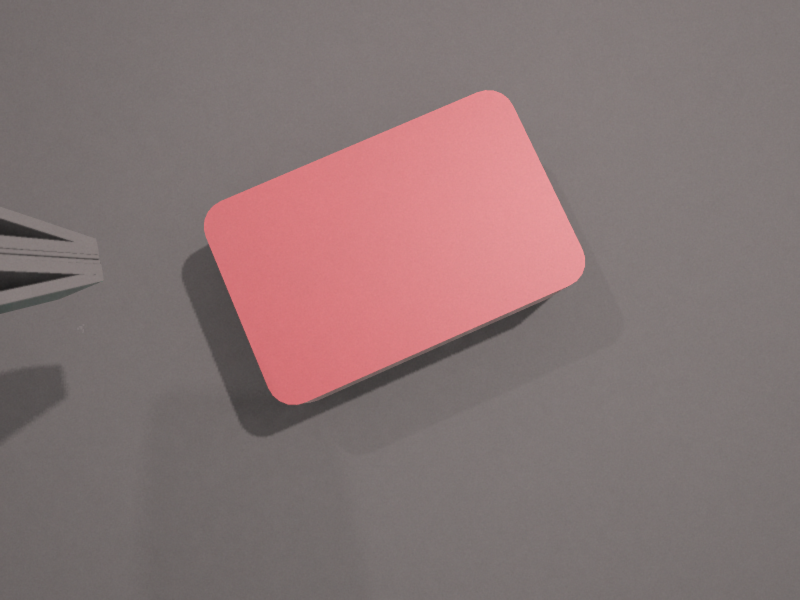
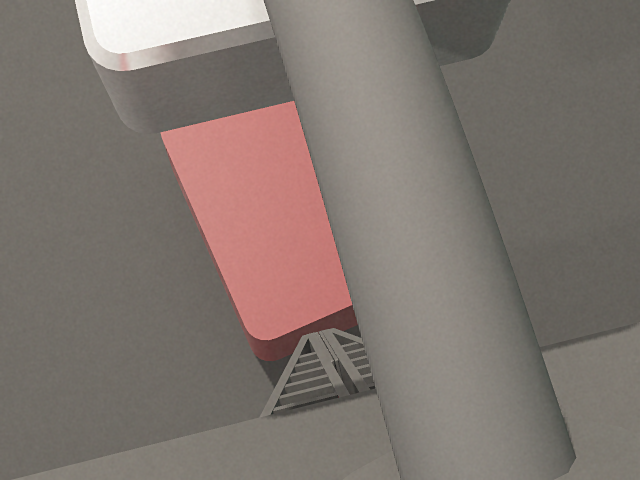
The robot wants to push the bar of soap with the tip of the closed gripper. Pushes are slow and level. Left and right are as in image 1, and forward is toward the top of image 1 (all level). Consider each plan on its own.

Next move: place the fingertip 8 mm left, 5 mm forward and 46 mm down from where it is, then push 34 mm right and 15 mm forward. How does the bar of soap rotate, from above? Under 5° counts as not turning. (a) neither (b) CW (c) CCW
b

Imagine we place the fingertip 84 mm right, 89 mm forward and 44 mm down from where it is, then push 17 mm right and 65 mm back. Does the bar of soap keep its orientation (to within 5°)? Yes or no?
No

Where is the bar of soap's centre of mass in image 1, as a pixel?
(394, 252)

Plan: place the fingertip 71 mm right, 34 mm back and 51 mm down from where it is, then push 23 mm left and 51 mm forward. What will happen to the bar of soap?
It slides, and turns clockwise by about 45° (seen from above).

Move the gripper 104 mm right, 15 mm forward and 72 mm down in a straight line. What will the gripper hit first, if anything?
The bar of soap

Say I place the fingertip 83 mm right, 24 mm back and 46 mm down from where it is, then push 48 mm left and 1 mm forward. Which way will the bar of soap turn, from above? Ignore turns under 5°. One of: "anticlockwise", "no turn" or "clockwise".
clockwise

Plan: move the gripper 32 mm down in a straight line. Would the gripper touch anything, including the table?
No

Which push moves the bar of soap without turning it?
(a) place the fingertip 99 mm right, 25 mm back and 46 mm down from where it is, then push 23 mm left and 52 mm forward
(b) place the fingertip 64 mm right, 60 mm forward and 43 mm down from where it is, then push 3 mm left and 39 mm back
(b)

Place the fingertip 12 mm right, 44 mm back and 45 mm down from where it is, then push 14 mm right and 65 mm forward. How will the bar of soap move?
It slides, and turns clockwise by about 25° (seen from above).
